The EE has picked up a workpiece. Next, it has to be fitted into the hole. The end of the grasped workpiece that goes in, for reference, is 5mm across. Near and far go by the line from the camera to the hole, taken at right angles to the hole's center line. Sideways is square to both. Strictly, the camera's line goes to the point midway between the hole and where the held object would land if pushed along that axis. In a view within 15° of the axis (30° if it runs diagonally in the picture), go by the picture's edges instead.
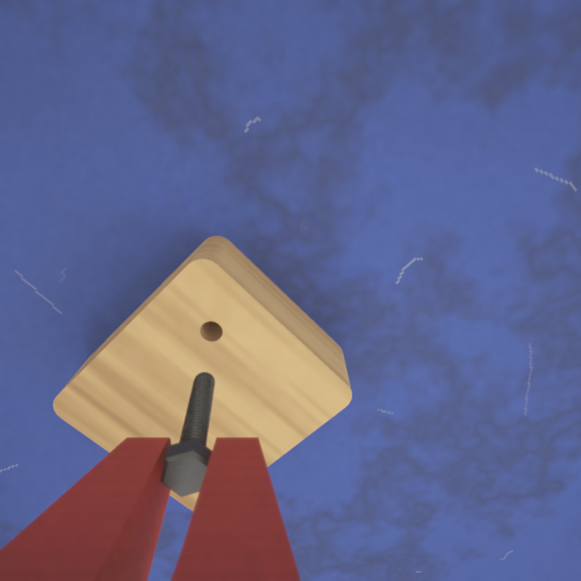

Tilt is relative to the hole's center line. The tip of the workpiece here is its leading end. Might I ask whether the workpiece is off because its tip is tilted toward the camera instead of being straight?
No
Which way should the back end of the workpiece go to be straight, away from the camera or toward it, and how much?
Away from the camera, 8 degrees.
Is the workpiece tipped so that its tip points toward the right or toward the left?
Its tip points toward the left.
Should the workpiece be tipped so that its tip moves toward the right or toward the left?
Its tip should move toward the right.
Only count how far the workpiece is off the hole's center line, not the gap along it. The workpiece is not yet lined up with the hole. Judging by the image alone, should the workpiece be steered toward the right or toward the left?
Toward the left
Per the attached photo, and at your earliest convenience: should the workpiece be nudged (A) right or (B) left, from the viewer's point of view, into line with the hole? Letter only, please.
B
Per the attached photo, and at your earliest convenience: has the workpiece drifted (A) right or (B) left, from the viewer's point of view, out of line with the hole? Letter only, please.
A
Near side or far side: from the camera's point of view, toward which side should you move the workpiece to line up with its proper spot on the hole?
Near side
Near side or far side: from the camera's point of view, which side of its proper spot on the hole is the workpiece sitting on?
Far side
